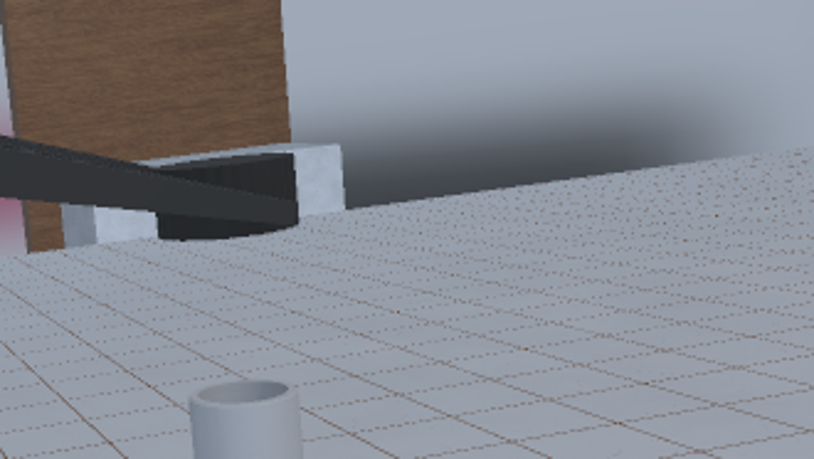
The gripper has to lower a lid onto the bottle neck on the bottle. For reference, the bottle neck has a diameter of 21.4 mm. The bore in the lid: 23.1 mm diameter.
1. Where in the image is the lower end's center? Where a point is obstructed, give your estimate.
[228, 230]
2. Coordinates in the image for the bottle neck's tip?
[242, 391]
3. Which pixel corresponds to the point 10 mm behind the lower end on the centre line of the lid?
[223, 178]
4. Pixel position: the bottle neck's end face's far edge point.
[241, 379]
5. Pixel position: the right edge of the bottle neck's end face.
[295, 387]
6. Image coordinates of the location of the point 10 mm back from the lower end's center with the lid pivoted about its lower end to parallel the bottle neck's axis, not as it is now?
[223, 178]
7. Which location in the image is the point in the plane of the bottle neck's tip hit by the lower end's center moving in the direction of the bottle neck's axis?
[242, 391]
